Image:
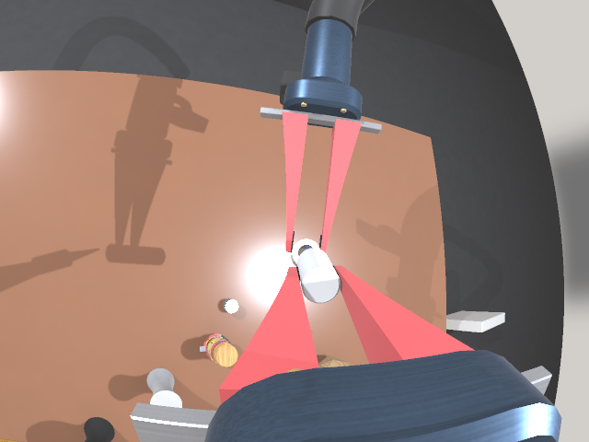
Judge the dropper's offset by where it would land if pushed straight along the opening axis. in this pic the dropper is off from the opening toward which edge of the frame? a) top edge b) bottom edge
a
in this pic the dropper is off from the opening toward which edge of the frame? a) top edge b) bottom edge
a
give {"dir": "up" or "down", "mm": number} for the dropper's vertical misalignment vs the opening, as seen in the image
{"dir": "up", "mm": 3}
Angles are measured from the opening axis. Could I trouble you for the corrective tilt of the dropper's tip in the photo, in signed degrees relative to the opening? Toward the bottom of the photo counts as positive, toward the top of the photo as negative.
+19°
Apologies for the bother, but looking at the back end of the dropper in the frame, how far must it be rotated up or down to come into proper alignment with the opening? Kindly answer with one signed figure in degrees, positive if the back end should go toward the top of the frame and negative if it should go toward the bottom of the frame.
+19°
